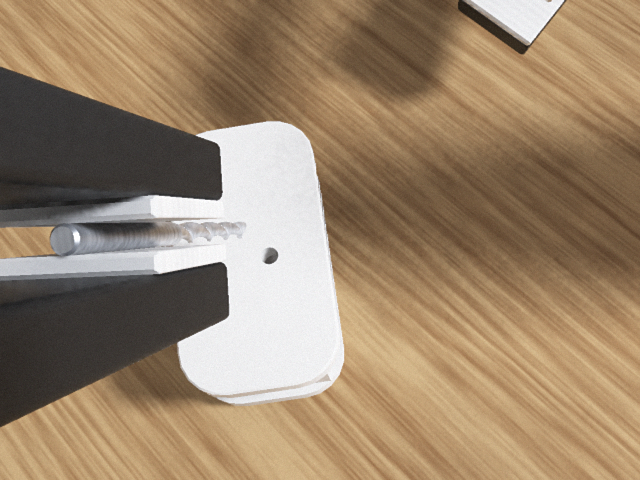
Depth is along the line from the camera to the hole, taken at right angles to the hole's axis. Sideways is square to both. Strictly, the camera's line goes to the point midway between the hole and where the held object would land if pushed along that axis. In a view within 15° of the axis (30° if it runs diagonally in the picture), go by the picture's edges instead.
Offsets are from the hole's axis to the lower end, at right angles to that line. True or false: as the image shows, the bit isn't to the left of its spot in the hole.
False

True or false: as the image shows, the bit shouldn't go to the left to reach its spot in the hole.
True

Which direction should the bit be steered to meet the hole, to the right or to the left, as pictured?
It should be steered to the right.

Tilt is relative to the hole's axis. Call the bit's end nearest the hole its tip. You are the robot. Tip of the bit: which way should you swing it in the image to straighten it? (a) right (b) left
b

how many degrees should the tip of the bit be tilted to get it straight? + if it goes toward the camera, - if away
+17°

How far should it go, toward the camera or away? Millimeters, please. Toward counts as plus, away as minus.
+3.1 mm

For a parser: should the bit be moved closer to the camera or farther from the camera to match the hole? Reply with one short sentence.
It should be moved closer to the camera.
